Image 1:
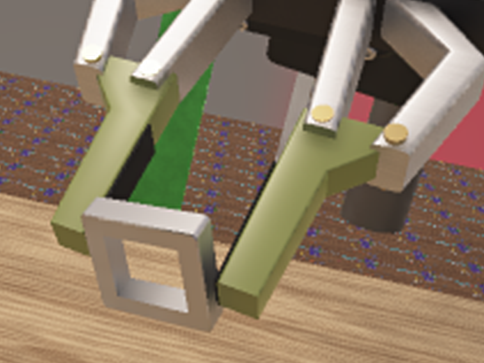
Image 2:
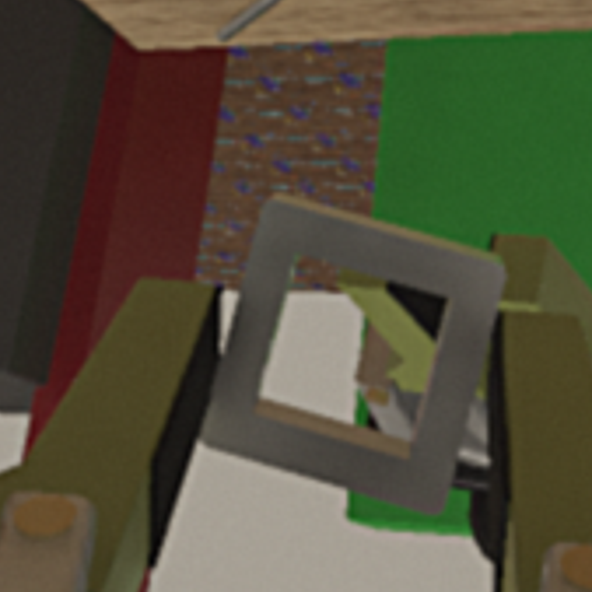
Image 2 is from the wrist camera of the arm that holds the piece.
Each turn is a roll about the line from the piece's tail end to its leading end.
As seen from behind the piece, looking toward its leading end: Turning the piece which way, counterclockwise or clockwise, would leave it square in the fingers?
counterclockwise

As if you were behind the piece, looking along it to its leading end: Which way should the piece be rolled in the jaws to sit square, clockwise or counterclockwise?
counterclockwise

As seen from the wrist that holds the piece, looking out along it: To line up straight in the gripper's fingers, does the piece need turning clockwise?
no
